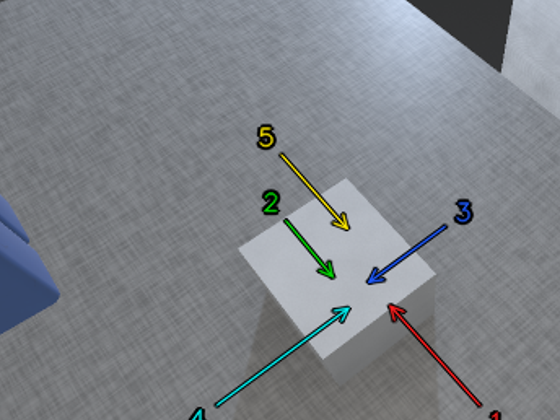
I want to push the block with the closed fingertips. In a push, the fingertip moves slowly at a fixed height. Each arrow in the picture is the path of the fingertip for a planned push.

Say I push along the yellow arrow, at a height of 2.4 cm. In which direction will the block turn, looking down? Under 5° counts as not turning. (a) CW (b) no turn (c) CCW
a
